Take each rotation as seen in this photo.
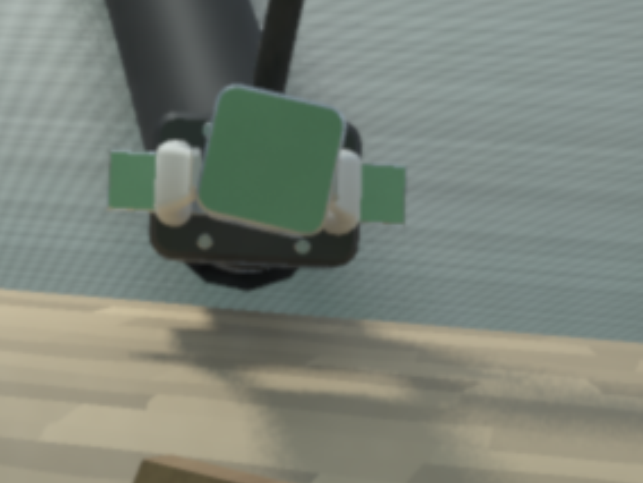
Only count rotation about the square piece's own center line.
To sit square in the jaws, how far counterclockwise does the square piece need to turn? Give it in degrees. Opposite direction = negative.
10.2
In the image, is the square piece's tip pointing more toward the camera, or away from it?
Toward
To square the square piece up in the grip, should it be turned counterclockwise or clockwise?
Counterclockwise
